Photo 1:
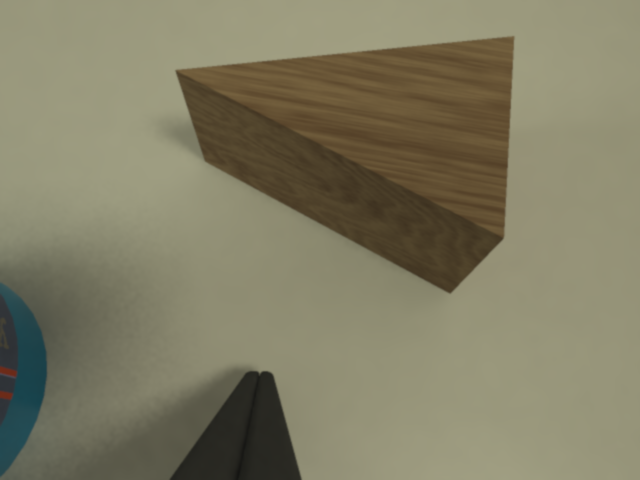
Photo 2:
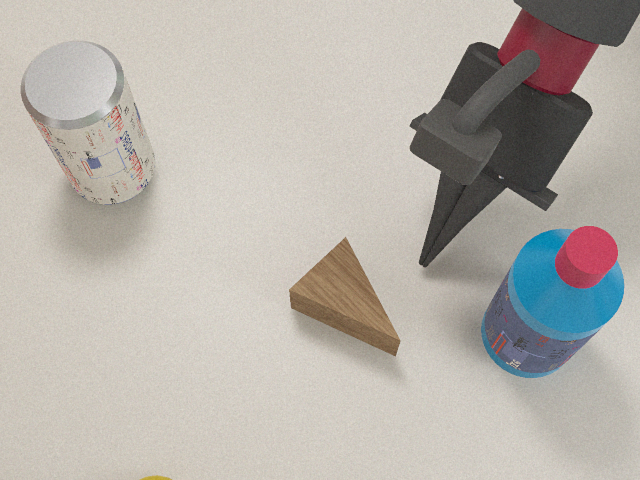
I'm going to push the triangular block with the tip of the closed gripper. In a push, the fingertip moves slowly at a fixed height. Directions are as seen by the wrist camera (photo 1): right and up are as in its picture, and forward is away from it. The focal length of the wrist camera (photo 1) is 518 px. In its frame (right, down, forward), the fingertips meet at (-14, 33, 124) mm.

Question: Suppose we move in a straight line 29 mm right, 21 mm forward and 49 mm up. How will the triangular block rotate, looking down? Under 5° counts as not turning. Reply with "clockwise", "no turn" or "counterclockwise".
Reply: no turn
